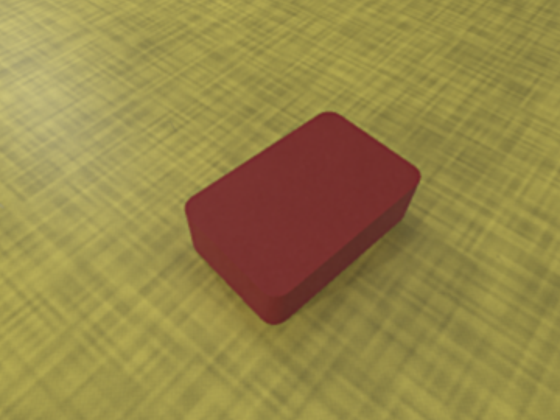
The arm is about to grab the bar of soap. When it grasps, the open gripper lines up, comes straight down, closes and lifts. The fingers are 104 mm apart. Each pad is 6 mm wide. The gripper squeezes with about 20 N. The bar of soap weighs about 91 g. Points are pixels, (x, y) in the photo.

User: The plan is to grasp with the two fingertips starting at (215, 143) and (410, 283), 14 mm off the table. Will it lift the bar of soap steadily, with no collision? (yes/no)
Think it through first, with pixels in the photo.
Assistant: Way in: clear.
The fingers overlap it by 10 mm from their tips.
Width at the pads: 54 mm
Once gripped, the pads press on it about 5° from head-on.
Weight: about 91 g
Center of mass: (304, 209), 0 mm horizontally from the middle of where it's gripped
The pads can hold that.
Answer: yes
